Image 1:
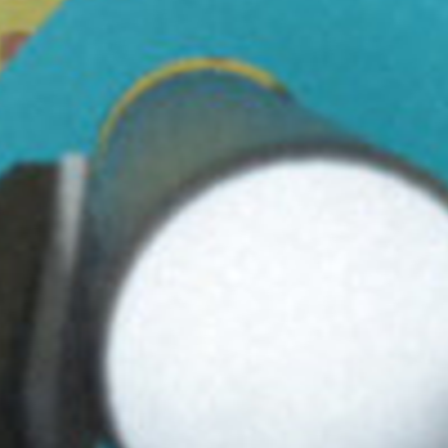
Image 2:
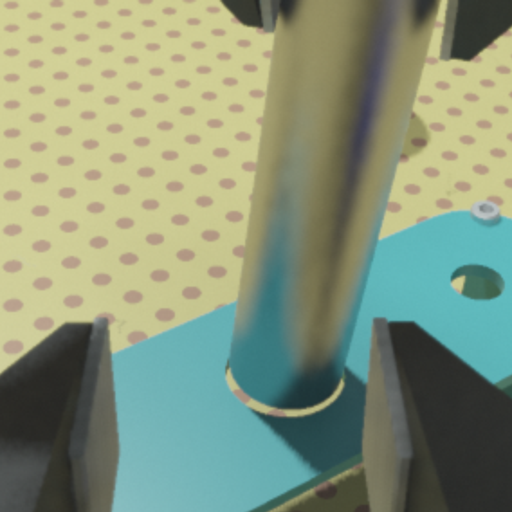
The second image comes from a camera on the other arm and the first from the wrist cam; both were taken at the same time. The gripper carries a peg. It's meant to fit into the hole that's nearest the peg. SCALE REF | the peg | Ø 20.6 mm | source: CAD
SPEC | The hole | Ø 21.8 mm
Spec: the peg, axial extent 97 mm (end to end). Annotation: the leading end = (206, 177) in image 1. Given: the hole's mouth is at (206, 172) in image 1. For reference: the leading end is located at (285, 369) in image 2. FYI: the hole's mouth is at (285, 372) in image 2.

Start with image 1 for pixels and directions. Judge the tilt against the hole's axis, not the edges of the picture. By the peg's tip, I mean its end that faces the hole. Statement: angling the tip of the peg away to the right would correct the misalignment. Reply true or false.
true
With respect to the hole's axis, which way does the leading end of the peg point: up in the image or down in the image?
up
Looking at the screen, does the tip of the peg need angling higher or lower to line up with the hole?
Lower
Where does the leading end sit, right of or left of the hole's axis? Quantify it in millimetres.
0.0 mm
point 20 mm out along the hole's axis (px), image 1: (197, 184)
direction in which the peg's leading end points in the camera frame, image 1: [-0.13, -0.18, 0.98]
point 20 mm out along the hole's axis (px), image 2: (291, 289)
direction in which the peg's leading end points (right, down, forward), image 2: [-0.13, 0.61, 0.78]
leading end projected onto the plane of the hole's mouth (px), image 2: (284, 373)
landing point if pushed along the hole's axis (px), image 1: (206, 177)
